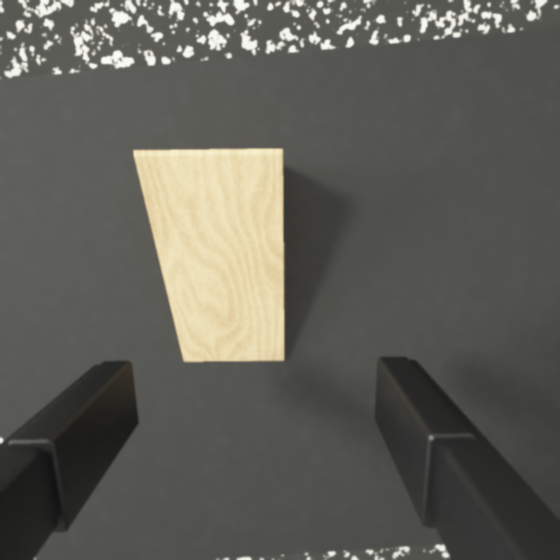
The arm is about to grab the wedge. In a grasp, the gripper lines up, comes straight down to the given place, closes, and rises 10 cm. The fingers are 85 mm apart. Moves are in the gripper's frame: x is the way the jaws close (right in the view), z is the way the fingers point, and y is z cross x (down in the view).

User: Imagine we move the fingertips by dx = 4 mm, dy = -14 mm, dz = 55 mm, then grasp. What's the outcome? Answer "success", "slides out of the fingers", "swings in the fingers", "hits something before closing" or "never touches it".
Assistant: hits something before closing

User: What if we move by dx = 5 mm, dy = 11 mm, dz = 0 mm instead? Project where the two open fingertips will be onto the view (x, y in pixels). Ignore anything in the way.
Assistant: [154, 421] and [389, 418]

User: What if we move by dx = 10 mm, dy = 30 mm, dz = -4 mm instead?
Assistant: [166, 475] and [401, 472]

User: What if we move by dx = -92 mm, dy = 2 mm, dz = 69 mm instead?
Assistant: [24, 333] and [176, 330]
